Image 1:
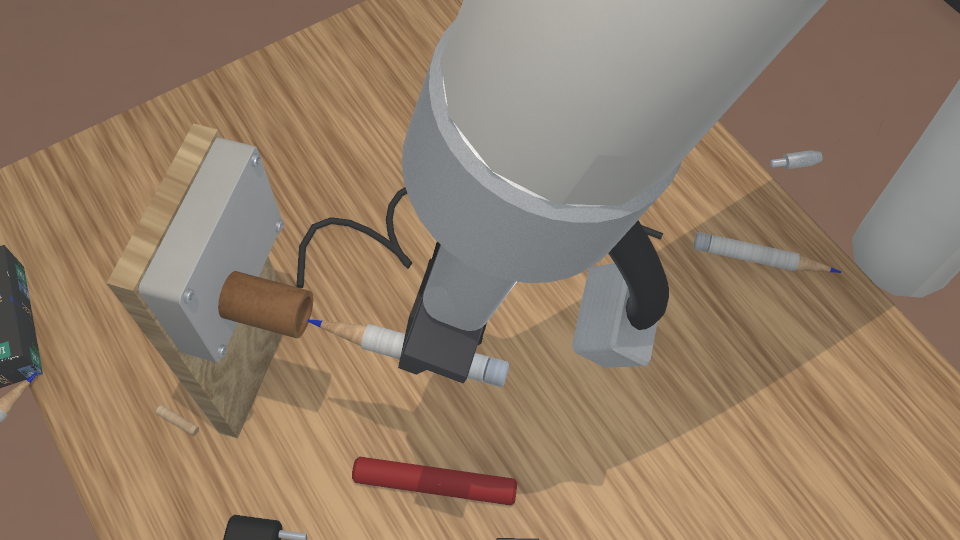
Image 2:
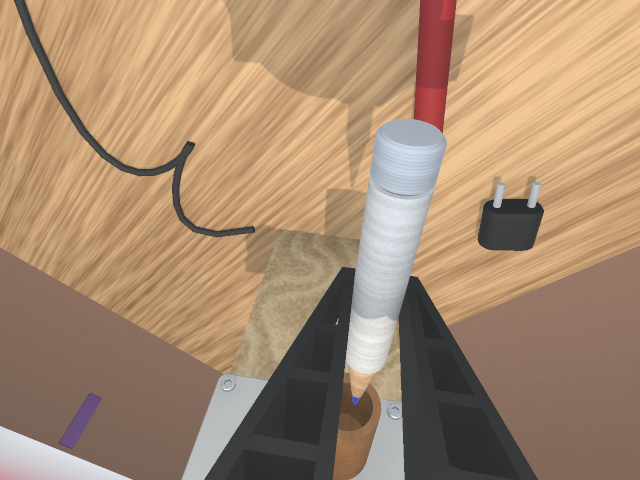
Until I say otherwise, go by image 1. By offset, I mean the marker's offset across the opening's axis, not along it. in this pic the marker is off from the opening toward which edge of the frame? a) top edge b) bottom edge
b

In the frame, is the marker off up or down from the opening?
down

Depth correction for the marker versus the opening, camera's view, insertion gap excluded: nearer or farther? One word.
farther

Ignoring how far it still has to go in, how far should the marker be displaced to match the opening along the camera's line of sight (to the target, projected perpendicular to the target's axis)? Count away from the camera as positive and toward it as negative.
+1.7 mm

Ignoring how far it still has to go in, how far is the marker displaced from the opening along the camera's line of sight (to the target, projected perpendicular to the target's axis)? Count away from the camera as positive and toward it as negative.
-1.7 mm
